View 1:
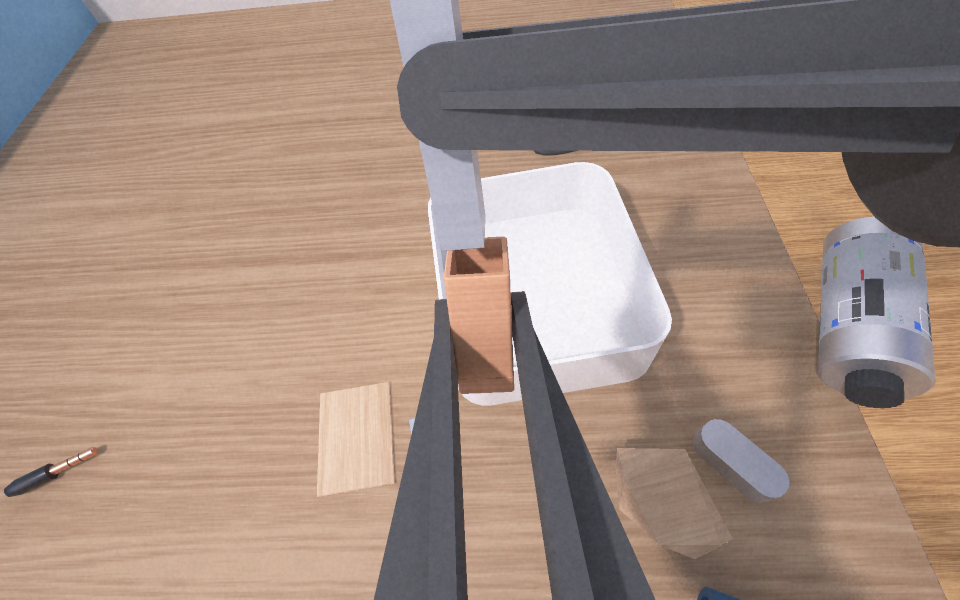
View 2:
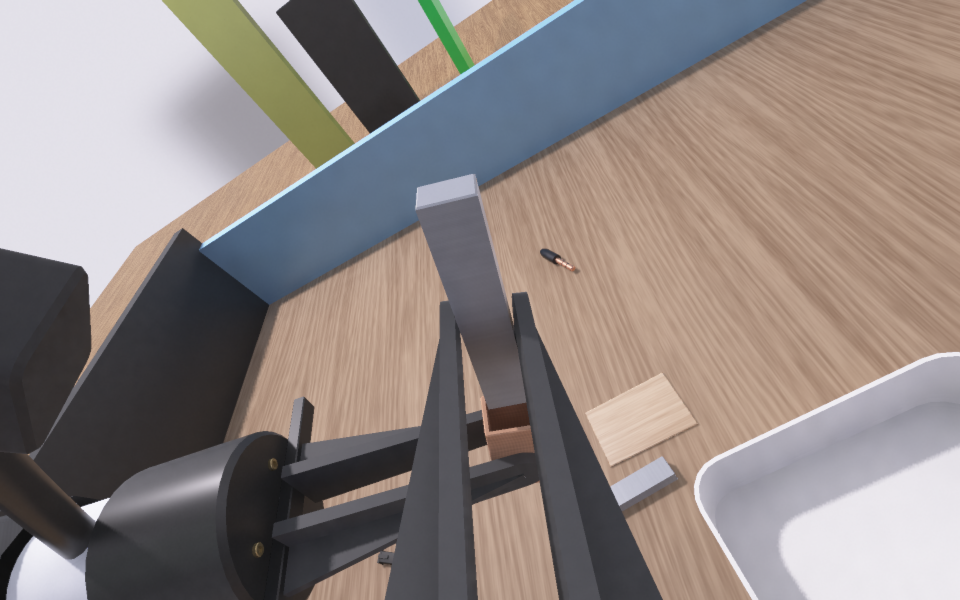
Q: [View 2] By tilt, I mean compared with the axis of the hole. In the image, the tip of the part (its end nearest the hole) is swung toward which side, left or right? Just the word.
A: right
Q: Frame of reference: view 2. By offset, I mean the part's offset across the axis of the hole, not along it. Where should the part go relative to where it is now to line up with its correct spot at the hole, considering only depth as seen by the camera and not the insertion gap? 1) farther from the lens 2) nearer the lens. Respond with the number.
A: 2
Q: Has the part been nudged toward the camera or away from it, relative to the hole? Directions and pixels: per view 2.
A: Away from it
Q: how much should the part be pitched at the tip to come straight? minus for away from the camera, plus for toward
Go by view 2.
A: -3°
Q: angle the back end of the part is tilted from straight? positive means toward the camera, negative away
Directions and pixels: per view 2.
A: -3°
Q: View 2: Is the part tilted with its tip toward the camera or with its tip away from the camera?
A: It's tilted 3° with its tip toward the camera.
